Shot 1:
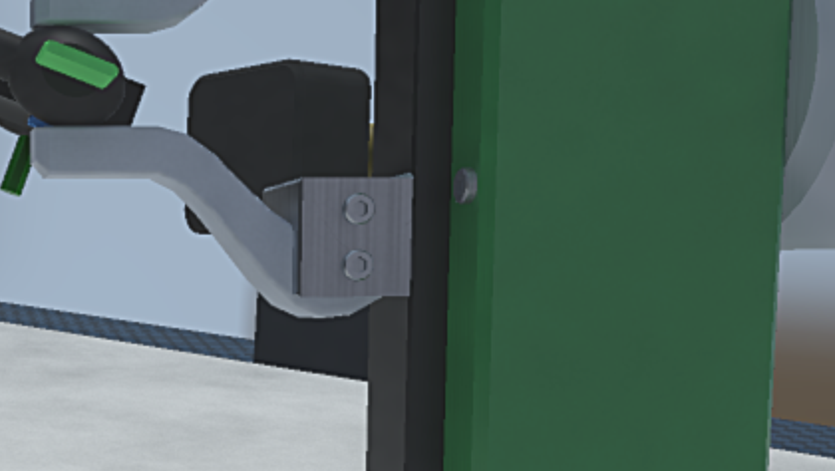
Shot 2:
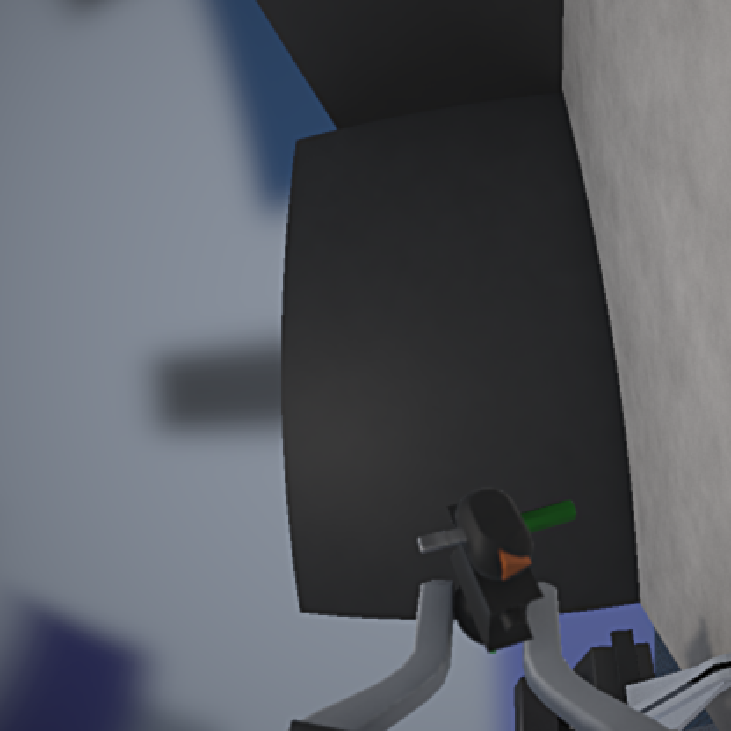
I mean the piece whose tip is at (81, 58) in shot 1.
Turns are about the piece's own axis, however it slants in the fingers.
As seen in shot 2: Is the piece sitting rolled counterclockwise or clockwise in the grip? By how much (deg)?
Counterclockwise, 21°
